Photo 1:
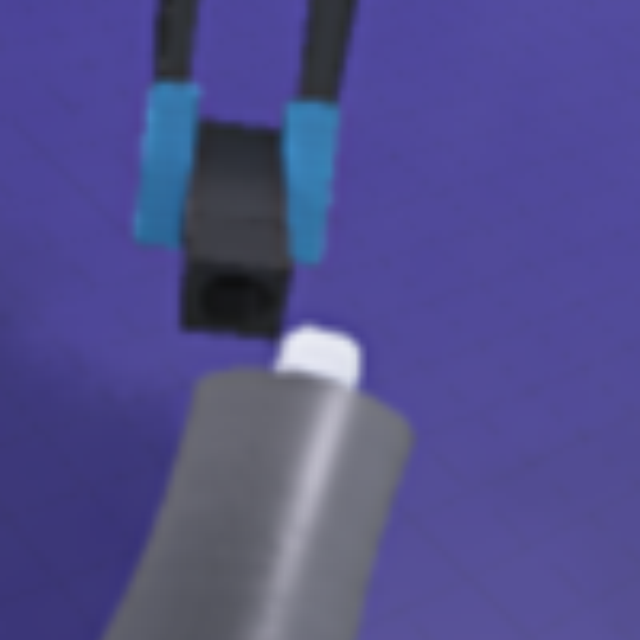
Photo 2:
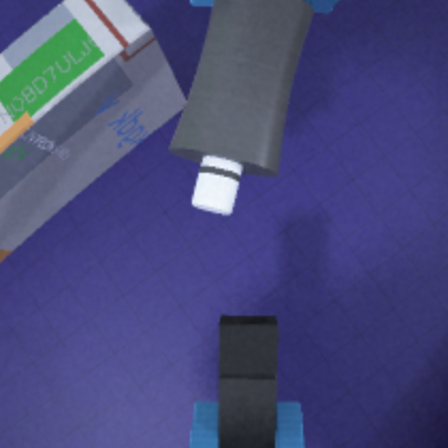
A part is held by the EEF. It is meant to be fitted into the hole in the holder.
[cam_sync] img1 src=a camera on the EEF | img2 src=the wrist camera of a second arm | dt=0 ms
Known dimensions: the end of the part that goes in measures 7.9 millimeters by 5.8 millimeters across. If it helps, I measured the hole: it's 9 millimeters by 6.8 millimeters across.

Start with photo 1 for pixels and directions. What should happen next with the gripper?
Tilt the part's rear end 15 degrees right and 7 degrees toward the camera, pivoting on its tip. Shift the part 8.9 mm left and 7.1 mm away from the camera. Then slide it straight in.
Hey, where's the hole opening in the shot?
(235, 300)
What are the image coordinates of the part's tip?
(322, 353)
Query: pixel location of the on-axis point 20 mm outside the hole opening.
(238, 398)
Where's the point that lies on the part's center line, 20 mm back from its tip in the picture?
(280, 493)
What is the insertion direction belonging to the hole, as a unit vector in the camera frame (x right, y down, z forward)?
[0.01, -0.45, 0.89]
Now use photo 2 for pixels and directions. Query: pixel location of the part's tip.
(211, 209)
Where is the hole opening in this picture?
(248, 320)
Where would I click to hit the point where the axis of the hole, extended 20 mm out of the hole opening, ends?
(248, 225)
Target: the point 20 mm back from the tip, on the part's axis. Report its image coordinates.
(235, 112)
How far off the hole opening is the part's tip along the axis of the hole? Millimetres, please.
23.3 mm
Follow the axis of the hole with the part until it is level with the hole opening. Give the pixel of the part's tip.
(211, 329)
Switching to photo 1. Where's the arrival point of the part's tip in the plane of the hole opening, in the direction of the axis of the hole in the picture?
(309, 242)
